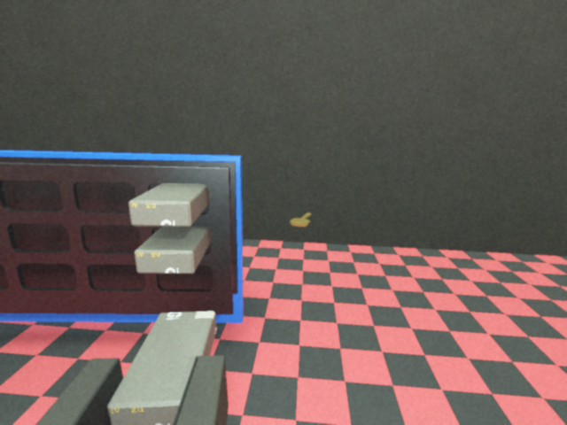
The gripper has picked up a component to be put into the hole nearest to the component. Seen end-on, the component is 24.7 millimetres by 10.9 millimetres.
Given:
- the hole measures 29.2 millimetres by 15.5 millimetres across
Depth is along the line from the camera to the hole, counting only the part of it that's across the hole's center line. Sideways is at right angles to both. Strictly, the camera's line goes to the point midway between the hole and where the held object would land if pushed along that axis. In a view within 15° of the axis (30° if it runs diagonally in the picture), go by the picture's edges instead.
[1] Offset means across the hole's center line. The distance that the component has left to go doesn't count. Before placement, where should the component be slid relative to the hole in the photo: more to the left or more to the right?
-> It should be slid more to the left.

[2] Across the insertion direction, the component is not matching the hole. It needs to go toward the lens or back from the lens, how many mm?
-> Toward the lens, 3 mm.
